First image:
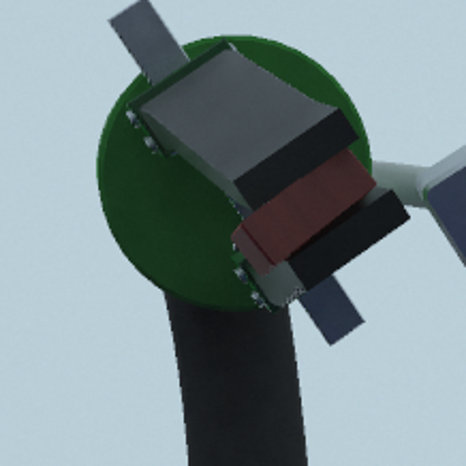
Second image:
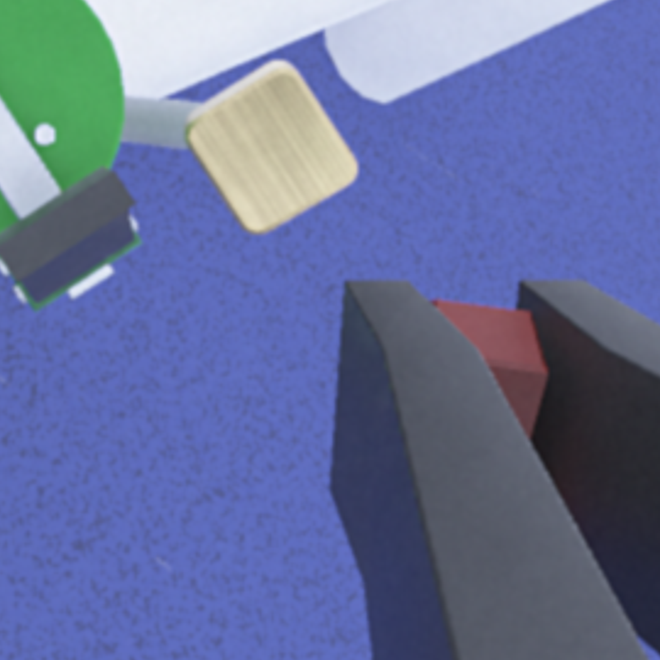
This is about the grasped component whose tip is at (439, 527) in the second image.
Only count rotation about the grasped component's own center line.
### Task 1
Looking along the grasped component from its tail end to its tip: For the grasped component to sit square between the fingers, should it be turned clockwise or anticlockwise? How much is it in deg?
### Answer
14 degrees anticlockwise
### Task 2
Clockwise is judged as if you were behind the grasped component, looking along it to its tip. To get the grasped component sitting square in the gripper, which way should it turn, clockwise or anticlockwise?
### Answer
Anticlockwise
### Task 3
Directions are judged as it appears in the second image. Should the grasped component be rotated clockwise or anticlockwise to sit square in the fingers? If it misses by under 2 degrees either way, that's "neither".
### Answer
Anticlockwise
